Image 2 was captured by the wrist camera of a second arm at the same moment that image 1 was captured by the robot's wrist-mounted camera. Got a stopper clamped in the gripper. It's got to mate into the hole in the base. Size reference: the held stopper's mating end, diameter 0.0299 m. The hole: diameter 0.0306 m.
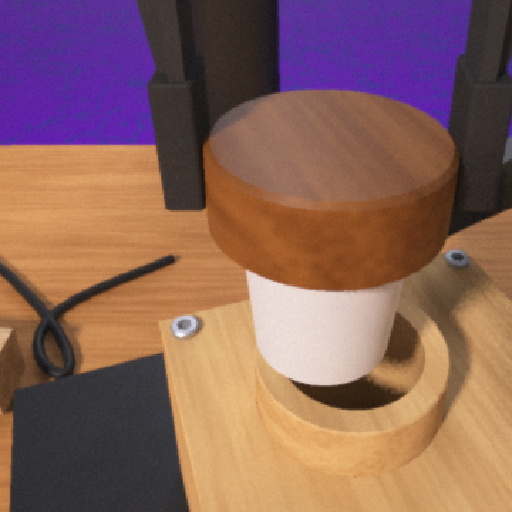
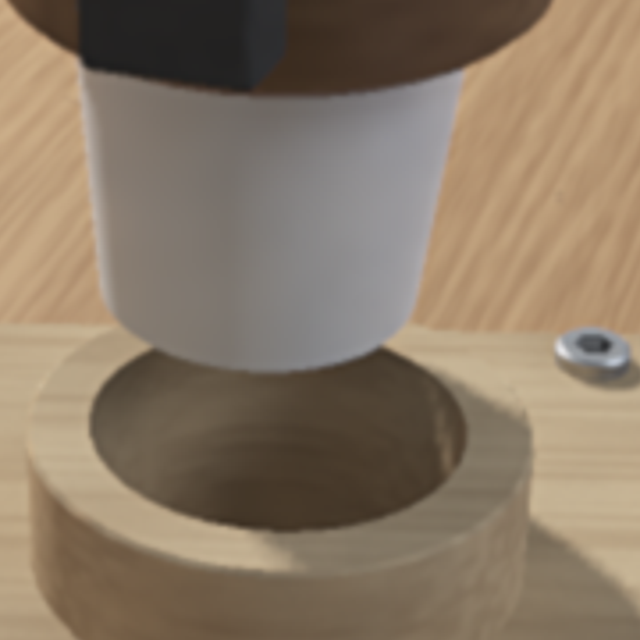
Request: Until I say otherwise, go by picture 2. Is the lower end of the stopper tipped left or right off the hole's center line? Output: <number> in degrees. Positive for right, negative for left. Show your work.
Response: Lower end at x=256, y=284
10 mm back along its center line: x=261, y=179
If it were straight, that would be at x=258, y=177
The difference has a component of 3.0 px right
At about 12.56 px/mm, that's 3.0 / 12.56 = 0.2 mm
Its upper end leans asin(0.2 / 10) = 1° that way, so its lower end points left
Answer: -1

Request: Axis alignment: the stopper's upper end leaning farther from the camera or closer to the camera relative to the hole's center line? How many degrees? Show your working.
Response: If it were straight, the stopper would be seen about 60° from end-on
It's seen about 58° from end-on
Its upper end leans 60 - 58 = 2° closer to the camera, so its lower end points farther from the camera
Answer: 2° closer

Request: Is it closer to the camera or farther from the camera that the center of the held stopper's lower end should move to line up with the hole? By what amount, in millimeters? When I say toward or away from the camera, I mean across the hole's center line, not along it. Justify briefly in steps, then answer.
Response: Picture 2: lower end at x=256, y=284, hole at x=275, y=421
Picture 1: lower end at x=322, y=333, hole at x=351, y=348
Let g be the gap along the axis, d the offset away from picture 2's camera, and s the offset to the right in picture 2
s ≈ -1.8 mm
In picture 2 it looks 11.4 mm out along the axis: 0.83 g + 0.55 d = 11.4
In picture 1 it looks -6.0 mm across the axis (right is positive): -0.91 d - 0.42 s = -6.0
Solving: g = 8.8 mm, d = 7.4 mm
Answer: 7.4 mm closer
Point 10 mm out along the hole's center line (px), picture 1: x=353, y=313
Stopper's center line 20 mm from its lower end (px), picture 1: x=326, y=251
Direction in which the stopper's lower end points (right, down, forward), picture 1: [-0.03, 0.88, 0.48]
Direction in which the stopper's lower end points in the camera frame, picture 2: [0.06, 0.85, 0.53]
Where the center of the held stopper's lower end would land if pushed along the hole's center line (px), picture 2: x=254, y=372
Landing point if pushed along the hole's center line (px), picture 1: x=321, y=364

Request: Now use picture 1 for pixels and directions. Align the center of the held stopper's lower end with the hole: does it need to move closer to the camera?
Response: No

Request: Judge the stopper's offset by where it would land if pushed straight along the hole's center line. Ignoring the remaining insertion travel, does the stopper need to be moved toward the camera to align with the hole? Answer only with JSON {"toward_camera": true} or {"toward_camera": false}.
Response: {"toward_camera": false}
